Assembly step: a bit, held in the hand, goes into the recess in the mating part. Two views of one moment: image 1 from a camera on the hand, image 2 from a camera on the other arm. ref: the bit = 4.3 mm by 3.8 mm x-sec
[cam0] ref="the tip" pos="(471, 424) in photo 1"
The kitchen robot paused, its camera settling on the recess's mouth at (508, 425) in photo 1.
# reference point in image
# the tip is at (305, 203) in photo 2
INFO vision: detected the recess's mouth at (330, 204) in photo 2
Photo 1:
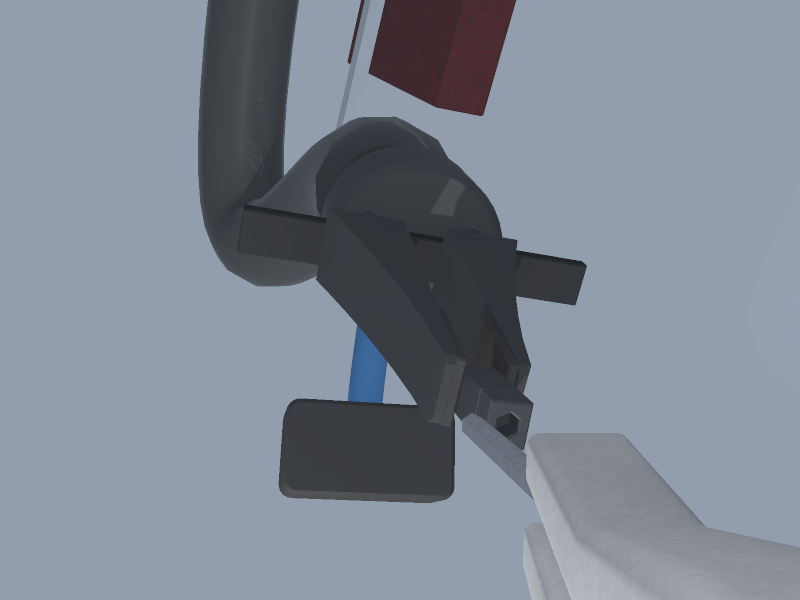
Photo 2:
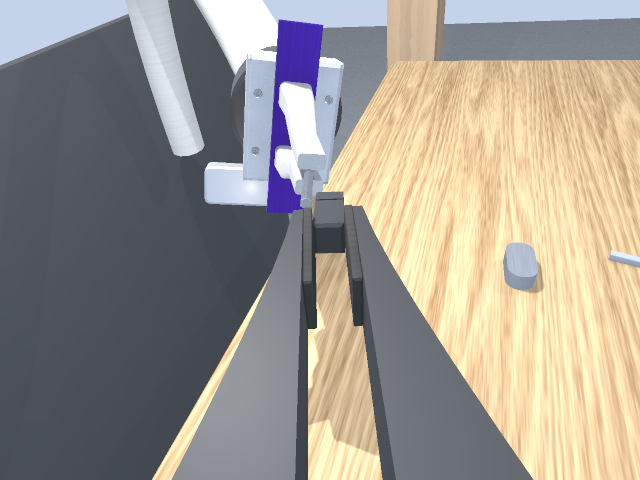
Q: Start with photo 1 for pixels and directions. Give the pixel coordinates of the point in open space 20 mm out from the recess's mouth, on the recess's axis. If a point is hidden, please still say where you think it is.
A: (548, 468)
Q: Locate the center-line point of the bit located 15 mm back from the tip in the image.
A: (495, 445)
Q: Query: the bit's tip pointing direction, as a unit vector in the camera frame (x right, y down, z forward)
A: [-0.17, -0.08, 0.98]
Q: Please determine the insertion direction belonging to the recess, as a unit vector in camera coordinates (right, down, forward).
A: [-0.20, -0.20, 0.96]
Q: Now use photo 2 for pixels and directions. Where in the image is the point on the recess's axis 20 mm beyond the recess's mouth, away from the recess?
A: (331, 182)
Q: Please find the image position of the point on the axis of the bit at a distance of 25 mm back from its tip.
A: (307, 185)
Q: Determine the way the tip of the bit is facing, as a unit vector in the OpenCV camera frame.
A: [0.00, 0.36, -0.93]
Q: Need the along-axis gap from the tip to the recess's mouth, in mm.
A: 3
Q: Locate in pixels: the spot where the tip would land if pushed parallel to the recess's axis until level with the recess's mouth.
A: (305, 207)
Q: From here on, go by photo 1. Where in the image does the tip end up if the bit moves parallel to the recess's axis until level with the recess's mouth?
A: (466, 418)
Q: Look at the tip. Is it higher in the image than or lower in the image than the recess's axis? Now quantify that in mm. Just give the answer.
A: 2 mm higher
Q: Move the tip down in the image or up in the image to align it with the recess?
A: down
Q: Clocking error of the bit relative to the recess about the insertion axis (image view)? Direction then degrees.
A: CCW 10 deg
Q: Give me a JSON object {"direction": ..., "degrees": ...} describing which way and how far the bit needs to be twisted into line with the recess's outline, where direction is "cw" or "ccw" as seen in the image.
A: {"direction": "cw", "degrees": 10}
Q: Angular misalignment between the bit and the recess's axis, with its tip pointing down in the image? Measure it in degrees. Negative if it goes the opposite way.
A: 7
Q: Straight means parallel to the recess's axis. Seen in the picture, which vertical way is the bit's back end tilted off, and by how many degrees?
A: Up, 7°
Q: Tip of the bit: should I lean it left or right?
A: Left.
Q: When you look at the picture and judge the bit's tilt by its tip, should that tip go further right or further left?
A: The tip should go further left.
